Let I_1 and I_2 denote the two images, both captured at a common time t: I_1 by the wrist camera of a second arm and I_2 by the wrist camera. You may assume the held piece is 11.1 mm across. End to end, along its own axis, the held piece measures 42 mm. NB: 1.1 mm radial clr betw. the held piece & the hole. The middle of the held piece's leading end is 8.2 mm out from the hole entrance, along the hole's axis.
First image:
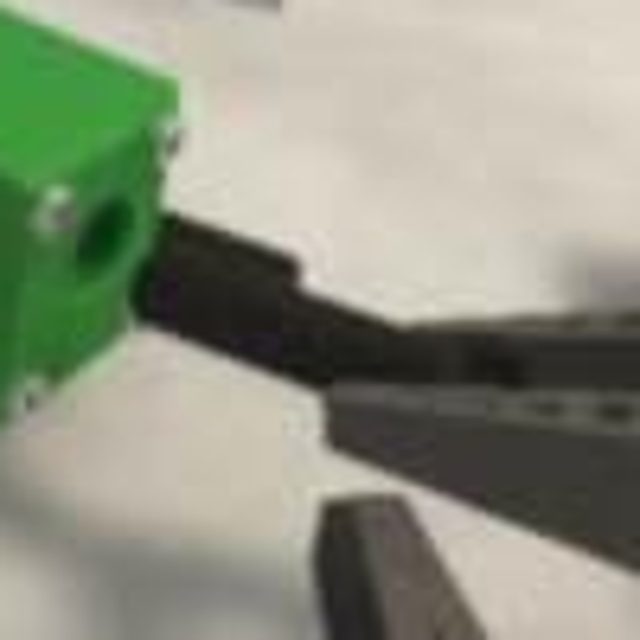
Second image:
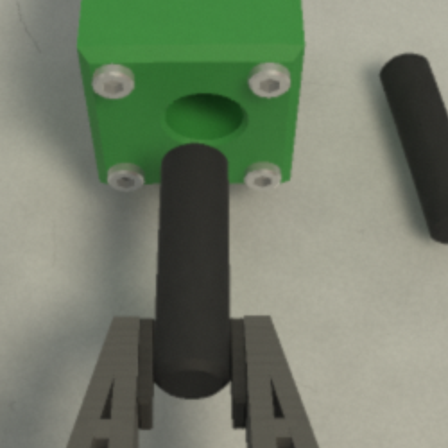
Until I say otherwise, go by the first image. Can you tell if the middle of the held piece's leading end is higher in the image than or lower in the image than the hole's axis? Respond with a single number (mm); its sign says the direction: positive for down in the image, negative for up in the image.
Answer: 1
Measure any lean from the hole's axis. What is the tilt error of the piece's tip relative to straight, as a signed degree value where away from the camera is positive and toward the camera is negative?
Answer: +4°
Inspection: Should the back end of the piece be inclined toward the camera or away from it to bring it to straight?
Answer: The back end should be inclined 4° away from the camera.
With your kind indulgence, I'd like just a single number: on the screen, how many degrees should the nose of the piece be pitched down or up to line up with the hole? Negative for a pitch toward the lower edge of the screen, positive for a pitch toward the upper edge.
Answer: +5°
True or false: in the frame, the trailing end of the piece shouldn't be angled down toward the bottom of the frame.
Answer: False
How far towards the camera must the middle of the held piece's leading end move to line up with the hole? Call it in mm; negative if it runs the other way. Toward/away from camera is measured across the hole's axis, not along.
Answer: -1
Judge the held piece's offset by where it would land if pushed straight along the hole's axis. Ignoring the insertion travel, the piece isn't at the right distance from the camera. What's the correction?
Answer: Move it farther from the camera.
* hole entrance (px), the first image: [100, 249]
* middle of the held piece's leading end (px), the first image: [147, 280]
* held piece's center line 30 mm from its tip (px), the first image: [363, 361]
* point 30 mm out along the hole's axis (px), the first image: [305, 347]
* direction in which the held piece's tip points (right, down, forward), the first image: [-0.78, -0.37, 0.50]
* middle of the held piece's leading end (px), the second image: [194, 160]
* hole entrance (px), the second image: [204, 120]
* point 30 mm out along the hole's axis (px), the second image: [204, 277]
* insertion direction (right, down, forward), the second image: [0.00, -0.90, 0.44]
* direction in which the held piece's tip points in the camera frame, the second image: [0.01, -0.85, 0.53]
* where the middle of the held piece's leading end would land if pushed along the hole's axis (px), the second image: [195, 121]
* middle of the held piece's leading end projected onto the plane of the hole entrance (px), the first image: [93, 254]
